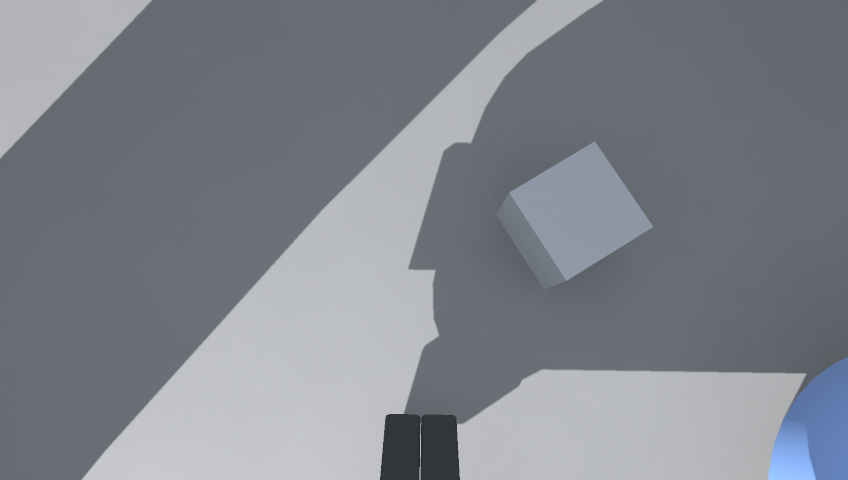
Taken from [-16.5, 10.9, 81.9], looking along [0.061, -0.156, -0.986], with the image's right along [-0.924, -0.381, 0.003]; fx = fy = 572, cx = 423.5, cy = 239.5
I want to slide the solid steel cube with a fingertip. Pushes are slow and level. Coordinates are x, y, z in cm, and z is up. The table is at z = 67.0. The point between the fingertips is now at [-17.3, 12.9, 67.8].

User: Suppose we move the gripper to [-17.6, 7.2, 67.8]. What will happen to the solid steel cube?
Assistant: It slides, and turns clockwise by about 30° (seen from above).
